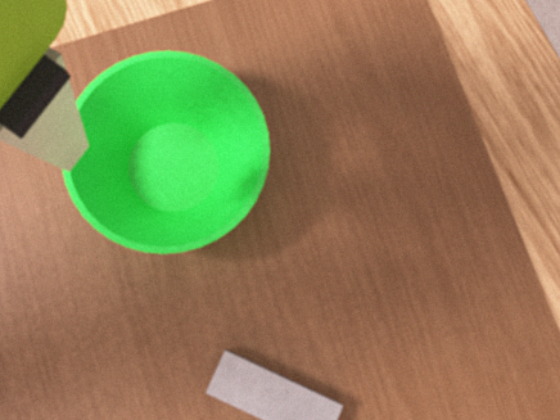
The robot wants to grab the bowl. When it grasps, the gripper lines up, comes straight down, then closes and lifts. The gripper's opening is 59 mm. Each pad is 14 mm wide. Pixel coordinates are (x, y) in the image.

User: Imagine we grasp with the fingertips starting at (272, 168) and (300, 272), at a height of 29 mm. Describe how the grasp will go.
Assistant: A finger hits the bowl on the way in.
